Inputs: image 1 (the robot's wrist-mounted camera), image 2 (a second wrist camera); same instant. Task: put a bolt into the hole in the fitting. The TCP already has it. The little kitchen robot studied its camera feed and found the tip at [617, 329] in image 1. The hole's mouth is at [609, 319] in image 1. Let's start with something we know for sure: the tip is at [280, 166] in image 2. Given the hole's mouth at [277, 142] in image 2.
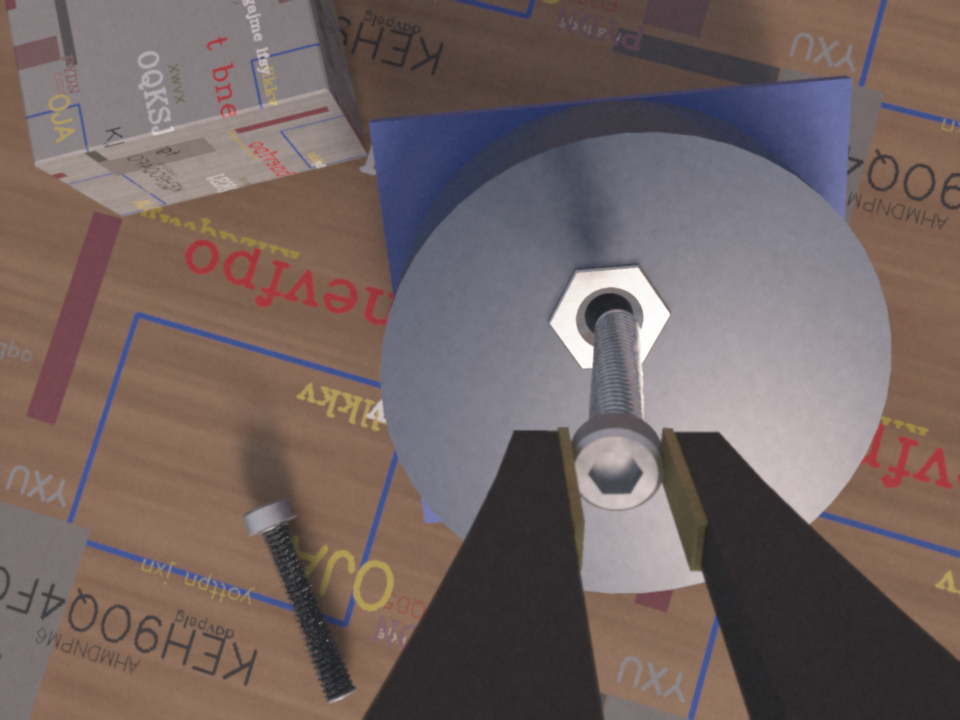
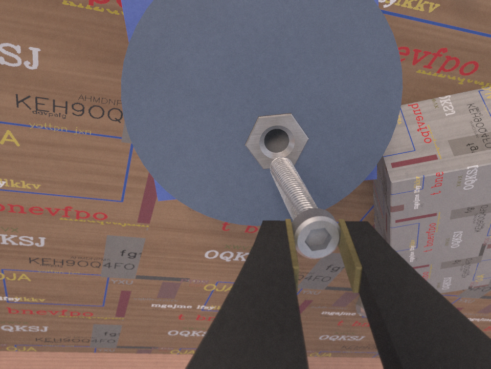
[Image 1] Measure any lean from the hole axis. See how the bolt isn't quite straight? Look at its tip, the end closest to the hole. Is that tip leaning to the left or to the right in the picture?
Right

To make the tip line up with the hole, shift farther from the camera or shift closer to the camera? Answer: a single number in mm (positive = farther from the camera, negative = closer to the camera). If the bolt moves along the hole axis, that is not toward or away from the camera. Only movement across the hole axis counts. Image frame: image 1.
+4

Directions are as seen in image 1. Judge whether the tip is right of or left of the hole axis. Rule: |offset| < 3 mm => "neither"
neither

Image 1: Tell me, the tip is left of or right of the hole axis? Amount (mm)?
Right, 1 mm
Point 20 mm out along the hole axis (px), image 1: [620, 362]
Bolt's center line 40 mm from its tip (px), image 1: [616, 439]
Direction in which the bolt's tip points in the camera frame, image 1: [0.13, -0.41, 0.90]
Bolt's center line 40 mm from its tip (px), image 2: [309, 222]
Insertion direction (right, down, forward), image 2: [-0.03, -0.41, 0.91]
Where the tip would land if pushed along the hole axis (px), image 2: [277, 152]
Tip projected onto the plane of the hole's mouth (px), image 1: [610, 300]
